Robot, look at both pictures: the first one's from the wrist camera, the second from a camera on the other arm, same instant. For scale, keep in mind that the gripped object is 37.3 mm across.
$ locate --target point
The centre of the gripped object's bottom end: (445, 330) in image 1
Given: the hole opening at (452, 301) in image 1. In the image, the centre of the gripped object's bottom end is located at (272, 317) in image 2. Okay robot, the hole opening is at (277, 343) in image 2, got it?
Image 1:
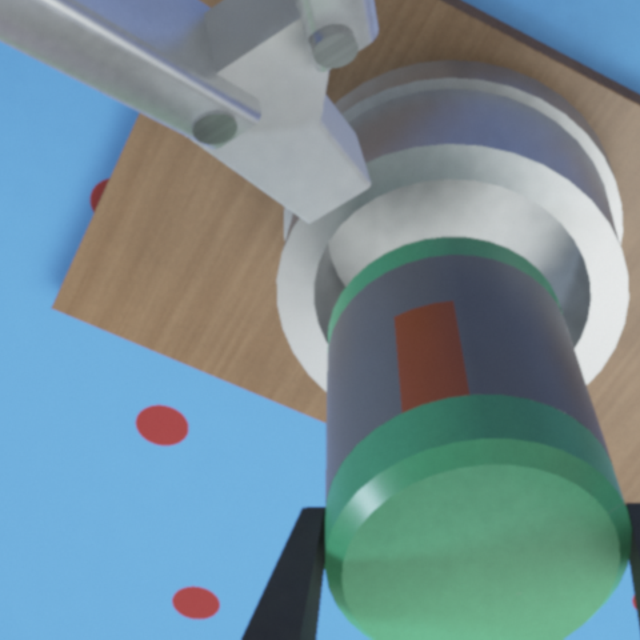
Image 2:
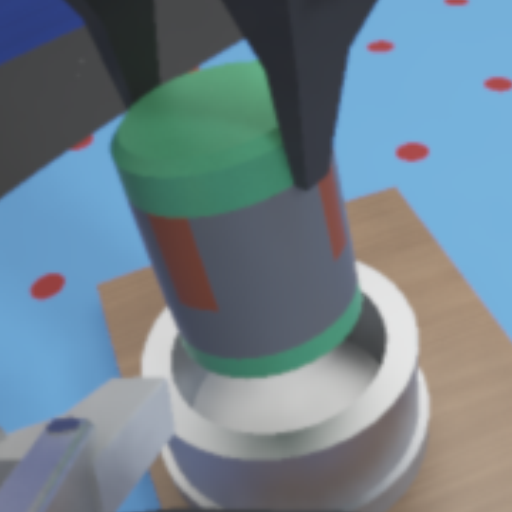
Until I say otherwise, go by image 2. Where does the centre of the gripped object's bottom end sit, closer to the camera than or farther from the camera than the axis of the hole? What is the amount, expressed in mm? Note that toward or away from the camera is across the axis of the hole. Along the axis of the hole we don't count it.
1.4 mm closer
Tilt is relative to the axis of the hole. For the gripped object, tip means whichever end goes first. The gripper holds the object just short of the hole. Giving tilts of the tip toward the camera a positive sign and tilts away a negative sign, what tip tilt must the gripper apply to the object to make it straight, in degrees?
-4°
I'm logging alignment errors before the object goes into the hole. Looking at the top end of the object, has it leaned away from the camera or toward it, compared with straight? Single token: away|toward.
away
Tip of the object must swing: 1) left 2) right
1
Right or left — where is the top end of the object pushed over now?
It is pushed over to the left.
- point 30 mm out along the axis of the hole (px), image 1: (451, 422)
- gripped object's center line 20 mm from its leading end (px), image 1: (457, 413)
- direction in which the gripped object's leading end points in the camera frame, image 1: [-0.09, -0.45, 0.89]
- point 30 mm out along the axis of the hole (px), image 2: (255, 233)
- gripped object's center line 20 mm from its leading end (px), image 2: (249, 238)
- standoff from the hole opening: 9.2 mm
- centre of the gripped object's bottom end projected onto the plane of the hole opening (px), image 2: (278, 348)
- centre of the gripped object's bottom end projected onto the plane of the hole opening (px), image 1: (445, 297)
